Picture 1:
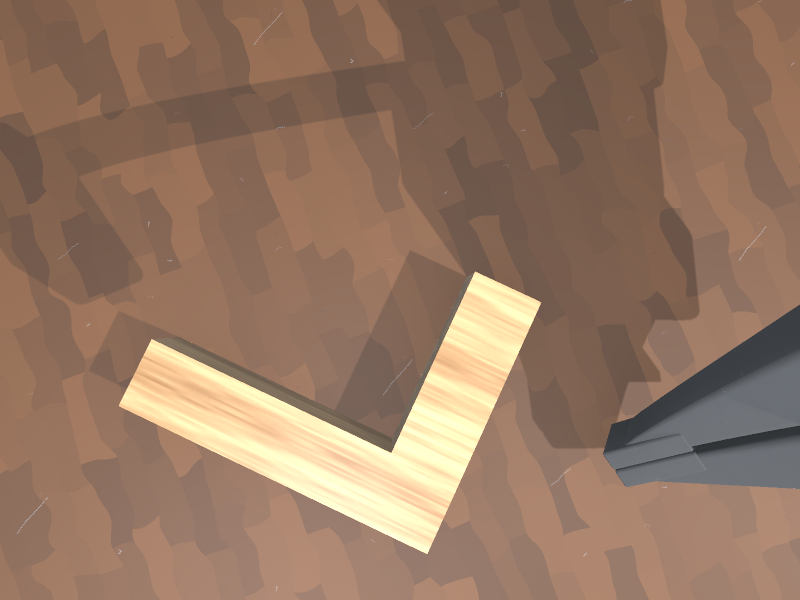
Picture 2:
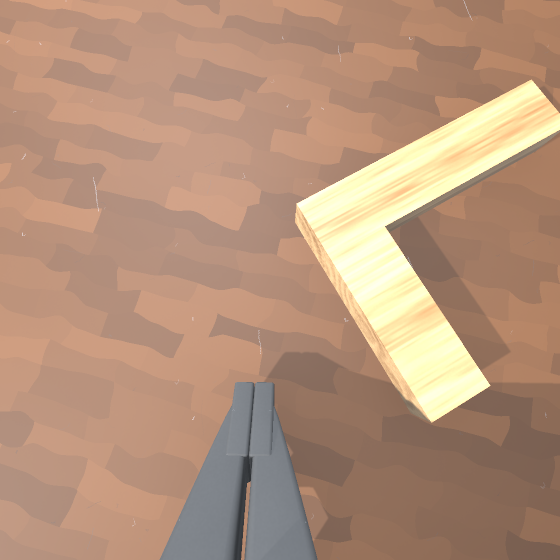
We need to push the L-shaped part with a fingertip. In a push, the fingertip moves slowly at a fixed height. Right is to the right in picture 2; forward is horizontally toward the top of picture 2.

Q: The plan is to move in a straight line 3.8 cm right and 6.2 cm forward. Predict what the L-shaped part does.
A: It slides, and turns clockwise by about 10° (seen from above).
